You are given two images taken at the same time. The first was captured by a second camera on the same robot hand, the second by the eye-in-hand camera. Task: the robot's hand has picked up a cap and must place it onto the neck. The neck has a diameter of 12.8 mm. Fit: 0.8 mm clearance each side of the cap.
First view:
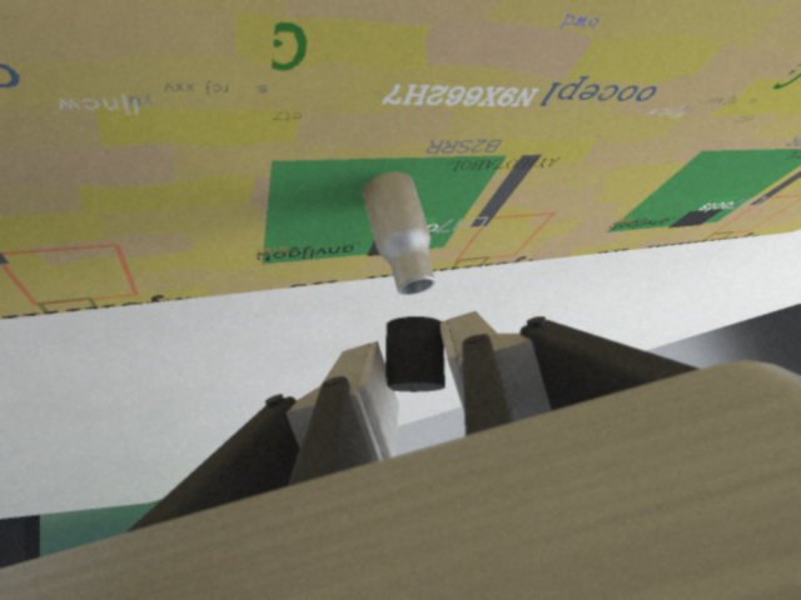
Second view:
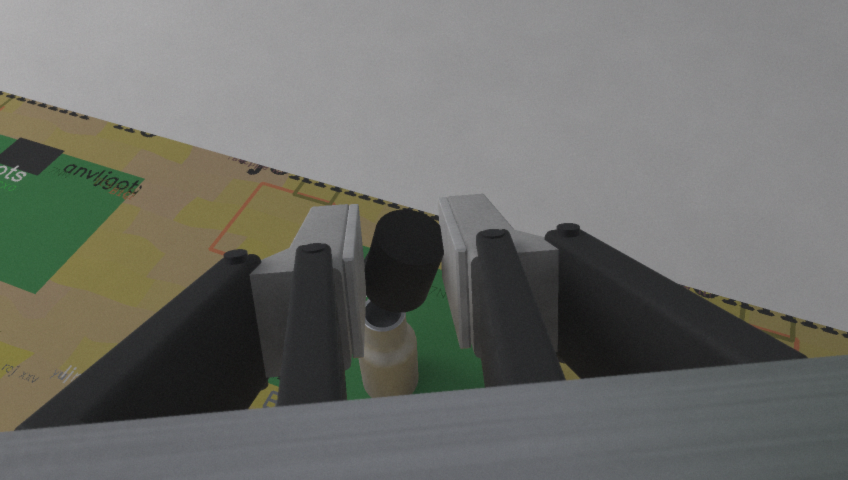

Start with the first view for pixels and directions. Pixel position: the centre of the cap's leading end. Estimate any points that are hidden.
(414, 324)

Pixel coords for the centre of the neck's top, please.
(416, 286)

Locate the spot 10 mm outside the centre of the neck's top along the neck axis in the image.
(425, 315)

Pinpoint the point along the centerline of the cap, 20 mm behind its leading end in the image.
(415, 387)

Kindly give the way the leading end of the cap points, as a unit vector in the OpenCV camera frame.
[-0.01, -0.95, 0.32]

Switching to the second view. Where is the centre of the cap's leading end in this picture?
(395, 285)

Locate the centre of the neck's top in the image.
(383, 311)

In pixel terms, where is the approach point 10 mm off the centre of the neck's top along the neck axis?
(380, 291)

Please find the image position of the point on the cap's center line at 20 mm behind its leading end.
(411, 236)

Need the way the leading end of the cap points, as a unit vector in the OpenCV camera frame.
[-0.23, 0.65, 0.72]

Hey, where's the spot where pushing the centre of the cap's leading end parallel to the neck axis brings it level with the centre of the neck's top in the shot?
(397, 309)

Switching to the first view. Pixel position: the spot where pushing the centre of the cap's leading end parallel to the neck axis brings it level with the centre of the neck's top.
(405, 290)

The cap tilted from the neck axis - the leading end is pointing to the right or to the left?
Right

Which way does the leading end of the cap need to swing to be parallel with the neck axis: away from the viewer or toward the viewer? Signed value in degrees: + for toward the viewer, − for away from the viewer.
-1

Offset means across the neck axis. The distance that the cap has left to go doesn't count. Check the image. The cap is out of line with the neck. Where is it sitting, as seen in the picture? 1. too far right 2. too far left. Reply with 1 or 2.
2

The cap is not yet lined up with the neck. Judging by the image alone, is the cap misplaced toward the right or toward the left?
Toward the left
